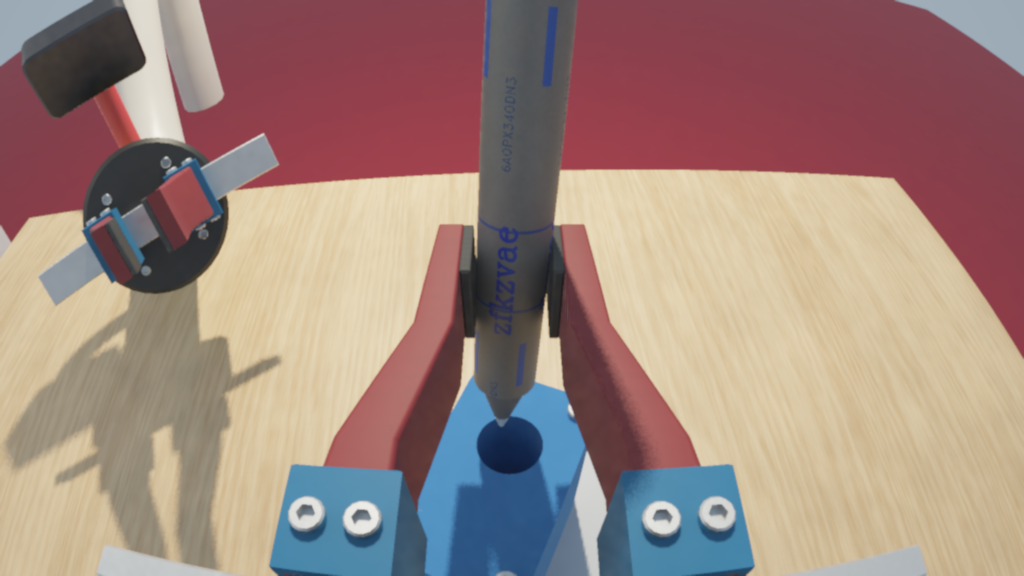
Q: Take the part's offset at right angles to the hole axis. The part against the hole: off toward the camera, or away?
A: away
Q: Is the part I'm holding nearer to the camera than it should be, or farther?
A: It's farther than it should be.
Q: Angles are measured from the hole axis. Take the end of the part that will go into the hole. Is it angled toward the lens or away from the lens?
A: Toward the lens
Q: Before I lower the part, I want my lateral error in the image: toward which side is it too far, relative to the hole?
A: The left.
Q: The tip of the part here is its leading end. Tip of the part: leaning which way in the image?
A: Left
